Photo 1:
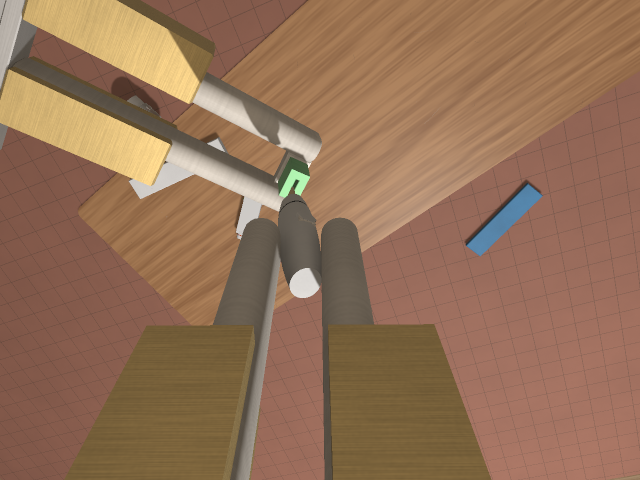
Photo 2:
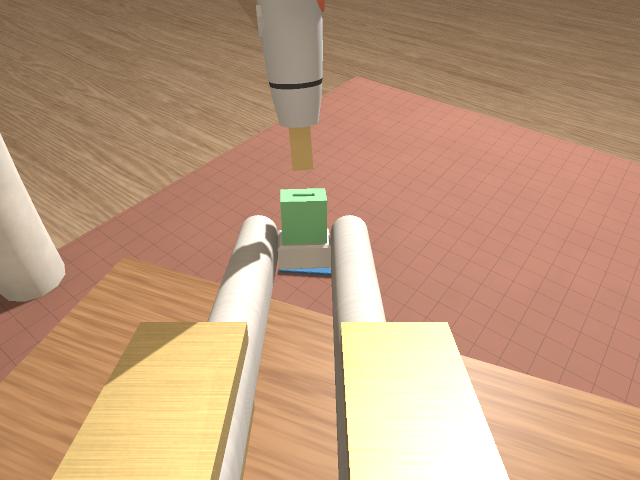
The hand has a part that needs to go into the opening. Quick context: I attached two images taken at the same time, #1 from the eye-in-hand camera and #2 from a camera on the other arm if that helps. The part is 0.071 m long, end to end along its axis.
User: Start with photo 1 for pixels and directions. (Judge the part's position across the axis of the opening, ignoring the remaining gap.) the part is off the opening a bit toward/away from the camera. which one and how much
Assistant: toward, 1 mm
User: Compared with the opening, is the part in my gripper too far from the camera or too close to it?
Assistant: It's too close to the camera.
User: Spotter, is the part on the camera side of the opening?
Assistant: Yes
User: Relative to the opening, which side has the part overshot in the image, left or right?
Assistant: Left
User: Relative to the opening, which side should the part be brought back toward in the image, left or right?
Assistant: Right
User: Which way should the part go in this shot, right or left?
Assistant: It should go right.
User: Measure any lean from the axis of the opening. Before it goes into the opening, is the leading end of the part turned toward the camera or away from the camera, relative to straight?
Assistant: away
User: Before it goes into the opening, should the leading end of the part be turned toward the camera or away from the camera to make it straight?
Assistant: toward
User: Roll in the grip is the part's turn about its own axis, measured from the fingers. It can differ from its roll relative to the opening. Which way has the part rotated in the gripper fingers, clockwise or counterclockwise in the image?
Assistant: Clockwise
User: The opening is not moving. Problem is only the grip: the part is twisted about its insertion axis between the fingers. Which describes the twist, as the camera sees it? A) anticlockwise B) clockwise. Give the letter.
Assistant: B
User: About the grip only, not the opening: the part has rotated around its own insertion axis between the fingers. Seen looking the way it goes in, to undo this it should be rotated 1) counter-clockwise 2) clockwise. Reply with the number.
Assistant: 1
